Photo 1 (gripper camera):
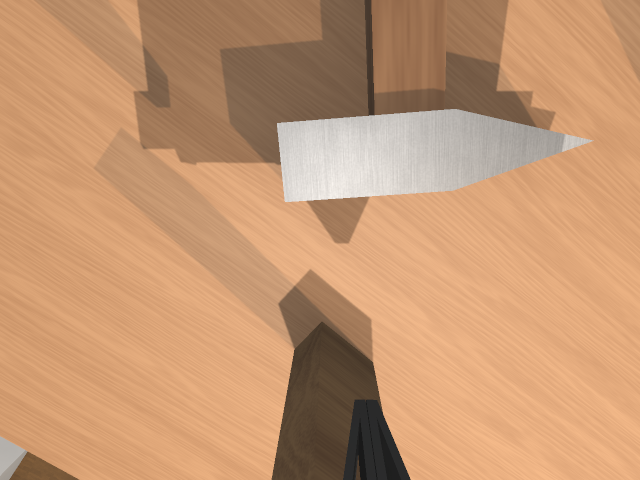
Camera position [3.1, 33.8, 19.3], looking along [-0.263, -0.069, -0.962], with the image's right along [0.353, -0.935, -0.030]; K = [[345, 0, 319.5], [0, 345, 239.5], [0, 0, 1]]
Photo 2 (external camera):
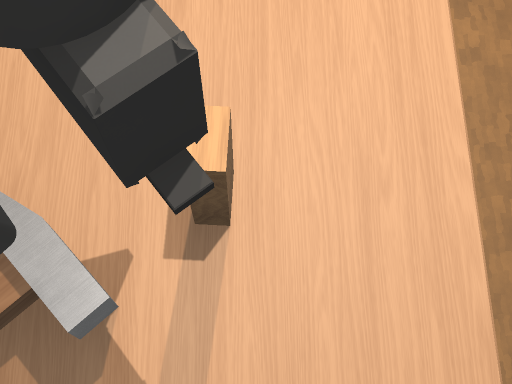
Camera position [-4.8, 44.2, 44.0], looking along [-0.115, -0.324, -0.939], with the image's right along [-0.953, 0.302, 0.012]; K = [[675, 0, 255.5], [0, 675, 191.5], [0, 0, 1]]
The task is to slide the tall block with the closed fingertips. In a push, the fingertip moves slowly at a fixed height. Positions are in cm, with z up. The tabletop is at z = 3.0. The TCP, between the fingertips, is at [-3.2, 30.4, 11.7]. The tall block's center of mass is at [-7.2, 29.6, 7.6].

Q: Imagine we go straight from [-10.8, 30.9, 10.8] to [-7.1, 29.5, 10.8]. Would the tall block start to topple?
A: Yes
